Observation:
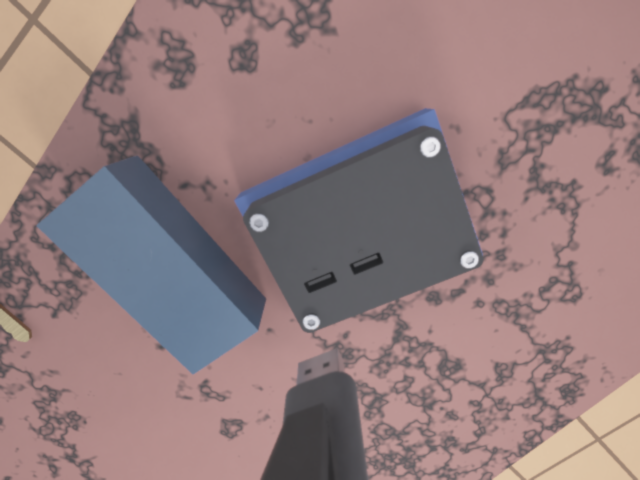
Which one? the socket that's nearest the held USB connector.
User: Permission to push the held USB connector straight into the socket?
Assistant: Yes. It's lined up and straight, so guide it straight in.
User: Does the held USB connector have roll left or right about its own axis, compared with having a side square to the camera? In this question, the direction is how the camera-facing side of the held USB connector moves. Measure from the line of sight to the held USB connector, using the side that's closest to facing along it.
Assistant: left
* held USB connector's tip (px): (320, 361)
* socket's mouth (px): (320, 282)
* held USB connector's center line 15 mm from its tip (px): (320, 400)
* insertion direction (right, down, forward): [0.00, -0.34, 0.94]
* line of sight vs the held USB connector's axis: 37°
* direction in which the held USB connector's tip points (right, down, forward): [0.00, -0.34, 0.94]
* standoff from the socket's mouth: 49.1 mm
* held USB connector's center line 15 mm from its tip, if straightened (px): (320, 400)
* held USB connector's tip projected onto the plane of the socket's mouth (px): (320, 282)
